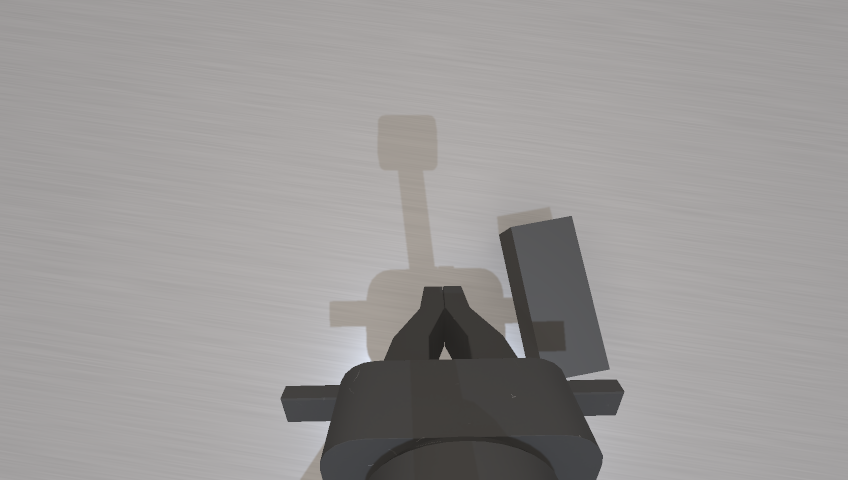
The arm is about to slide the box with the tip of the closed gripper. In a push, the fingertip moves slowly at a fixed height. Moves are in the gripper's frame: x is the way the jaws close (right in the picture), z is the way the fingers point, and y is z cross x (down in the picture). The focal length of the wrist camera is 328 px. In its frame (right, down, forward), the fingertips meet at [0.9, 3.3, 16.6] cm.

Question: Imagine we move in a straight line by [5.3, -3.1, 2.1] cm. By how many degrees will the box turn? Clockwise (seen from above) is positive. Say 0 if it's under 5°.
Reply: 33

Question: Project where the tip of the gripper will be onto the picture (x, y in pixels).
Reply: [541, 230]

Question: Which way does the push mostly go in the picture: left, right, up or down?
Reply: right

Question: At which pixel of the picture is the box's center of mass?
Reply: [548, 295]

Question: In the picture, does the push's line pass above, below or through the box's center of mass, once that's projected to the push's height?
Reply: Above it

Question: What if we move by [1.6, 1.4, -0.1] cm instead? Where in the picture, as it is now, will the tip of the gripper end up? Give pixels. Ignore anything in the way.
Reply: [472, 328]

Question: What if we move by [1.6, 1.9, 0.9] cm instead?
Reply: [469, 323]

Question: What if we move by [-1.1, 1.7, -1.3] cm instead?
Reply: [420, 349]
